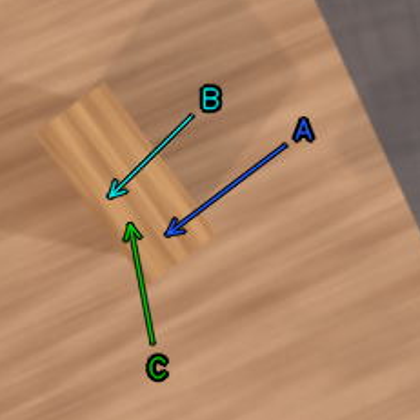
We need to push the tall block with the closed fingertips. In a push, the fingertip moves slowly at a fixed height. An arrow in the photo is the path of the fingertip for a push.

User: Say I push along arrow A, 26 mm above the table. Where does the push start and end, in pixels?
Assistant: From (284, 145) to (167, 234)

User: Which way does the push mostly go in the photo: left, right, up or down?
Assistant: left

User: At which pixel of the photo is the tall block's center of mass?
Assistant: (123, 182)

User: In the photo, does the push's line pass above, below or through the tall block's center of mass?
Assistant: Below it

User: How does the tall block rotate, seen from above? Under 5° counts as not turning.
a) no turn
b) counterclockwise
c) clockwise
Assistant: c
